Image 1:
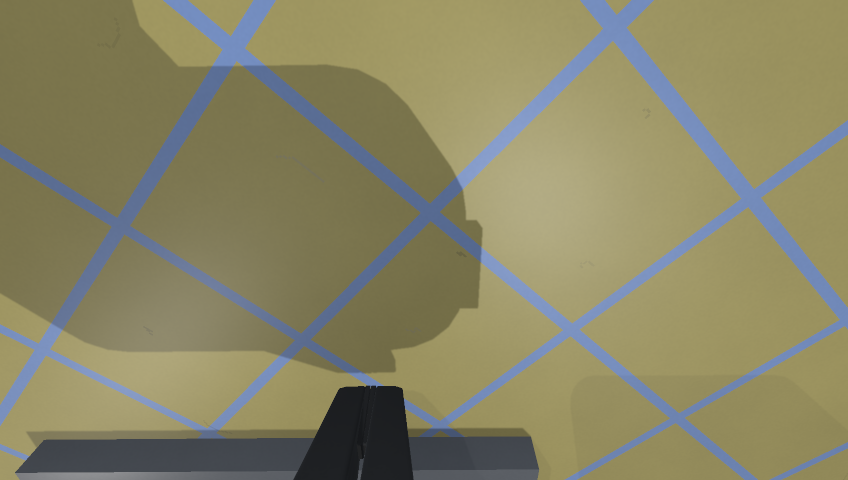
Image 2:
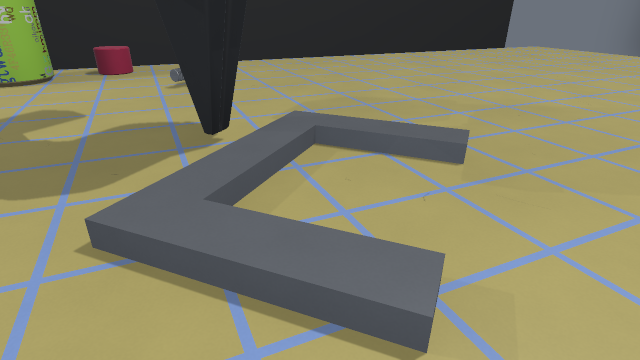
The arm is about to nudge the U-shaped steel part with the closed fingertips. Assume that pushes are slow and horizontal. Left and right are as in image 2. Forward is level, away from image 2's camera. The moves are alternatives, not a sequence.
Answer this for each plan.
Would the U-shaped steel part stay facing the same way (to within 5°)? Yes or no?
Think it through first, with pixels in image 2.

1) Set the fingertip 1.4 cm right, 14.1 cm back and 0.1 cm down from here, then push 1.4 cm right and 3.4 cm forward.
Center of mass: (302, 169)
Path: (127, 317) to (223, 236)
The line of the push goes through the center of mass.
That leaves almost no lever to turn it.
Answer: Yes

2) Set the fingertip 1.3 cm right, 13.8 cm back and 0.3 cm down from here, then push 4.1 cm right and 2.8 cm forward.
Center of mass: (302, 169)
Path: (132, 312) to (307, 247)
Looking along the push, its line passes 5.0 cm right of the center of mass.
Pushing on the right turns it counterclockwise.
Answer: No

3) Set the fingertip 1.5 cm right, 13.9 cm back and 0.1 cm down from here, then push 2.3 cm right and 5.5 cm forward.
Center of mass: (302, 169)
Path: (136, 309) to (263, 201)
The line of the push goes through the center of mass.
That leaves almost no lever to turn it.
Answer: Yes

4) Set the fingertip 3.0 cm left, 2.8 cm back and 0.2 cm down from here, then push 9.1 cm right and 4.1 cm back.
Center of mass: (302, 169)
Path: (142, 150) to (326, 186)
Looking along the push, its line passes 1.1 cm right of the center of mass.
Pushing on the right turns it counterclockwise.
Answer: No

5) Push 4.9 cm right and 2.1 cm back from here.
Center of mass: (302, 169)
Path: (217, 131) to (302, 143)
Looking along the push, its line passes 2.9 cm left of the center of mass.
Pushing on the left turns it clockwise.
Answer: No

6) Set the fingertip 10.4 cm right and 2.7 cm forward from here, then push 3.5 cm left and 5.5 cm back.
Center of mass: (302, 169)
Path: (392, 119) to (341, 148)
Looking along the push, its line passes 0.3 cm left of the center of mass.
That leaves almost no lever to turn it.
Answer: Yes
